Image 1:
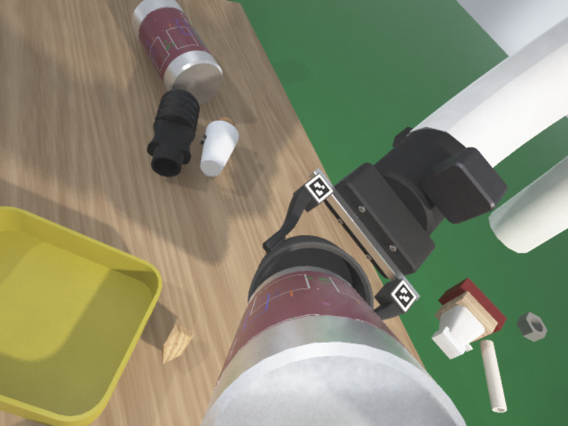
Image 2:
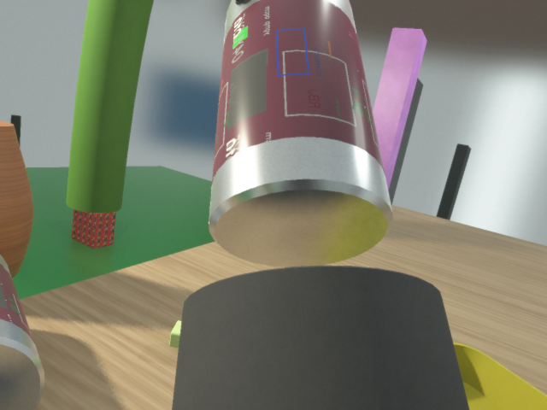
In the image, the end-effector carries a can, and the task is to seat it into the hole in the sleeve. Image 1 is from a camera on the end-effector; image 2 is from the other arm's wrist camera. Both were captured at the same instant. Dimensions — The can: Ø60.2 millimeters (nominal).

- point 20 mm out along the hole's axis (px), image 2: (305, 245)
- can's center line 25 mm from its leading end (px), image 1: (308, 345)
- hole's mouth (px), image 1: (310, 304)
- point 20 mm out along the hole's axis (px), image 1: (313, 314)
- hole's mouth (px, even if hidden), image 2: (309, 311)
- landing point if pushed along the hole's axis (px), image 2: (304, 317)
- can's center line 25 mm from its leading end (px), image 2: (296, 174)
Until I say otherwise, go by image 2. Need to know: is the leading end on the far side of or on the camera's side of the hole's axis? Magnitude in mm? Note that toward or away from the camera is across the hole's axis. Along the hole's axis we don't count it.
6.2 mm to the far side
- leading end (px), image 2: (300, 235)
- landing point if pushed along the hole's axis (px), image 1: (302, 313)
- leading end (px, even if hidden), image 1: (305, 327)
